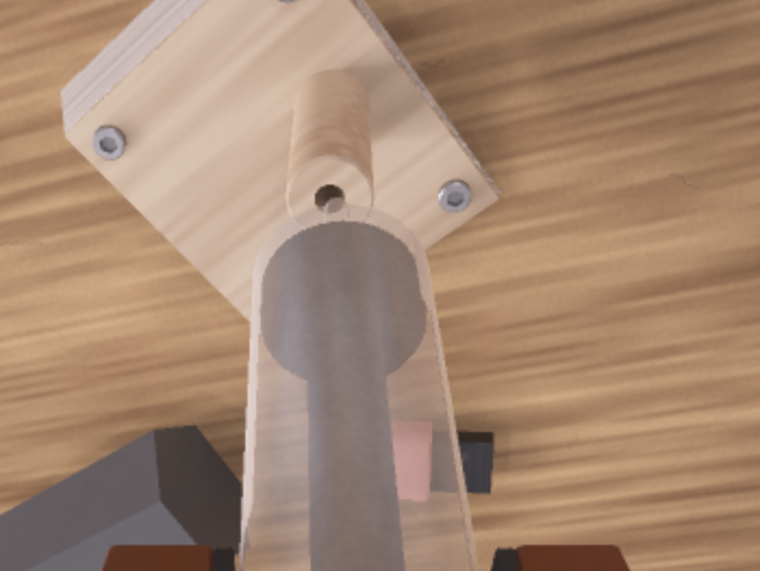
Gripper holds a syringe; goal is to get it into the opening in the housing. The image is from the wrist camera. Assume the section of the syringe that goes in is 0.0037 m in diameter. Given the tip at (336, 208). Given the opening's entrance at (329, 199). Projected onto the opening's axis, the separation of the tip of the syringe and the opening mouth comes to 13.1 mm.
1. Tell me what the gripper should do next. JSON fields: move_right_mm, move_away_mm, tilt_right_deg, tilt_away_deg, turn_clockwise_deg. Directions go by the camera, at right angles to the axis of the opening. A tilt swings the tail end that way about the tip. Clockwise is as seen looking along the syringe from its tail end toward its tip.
{"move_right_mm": -0.9, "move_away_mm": 5.0, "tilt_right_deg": -2, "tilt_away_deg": -5, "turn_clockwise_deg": 0}
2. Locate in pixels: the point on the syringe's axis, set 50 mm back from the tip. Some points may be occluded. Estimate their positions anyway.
(353, 505)
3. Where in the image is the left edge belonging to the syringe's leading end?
(324, 208)
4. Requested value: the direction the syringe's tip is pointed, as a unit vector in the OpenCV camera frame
[0.00, -0.72, 0.70]
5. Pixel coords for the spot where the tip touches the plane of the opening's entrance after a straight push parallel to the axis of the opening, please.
(337, 164)
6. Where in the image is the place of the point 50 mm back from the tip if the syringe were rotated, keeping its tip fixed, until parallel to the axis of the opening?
(333, 470)
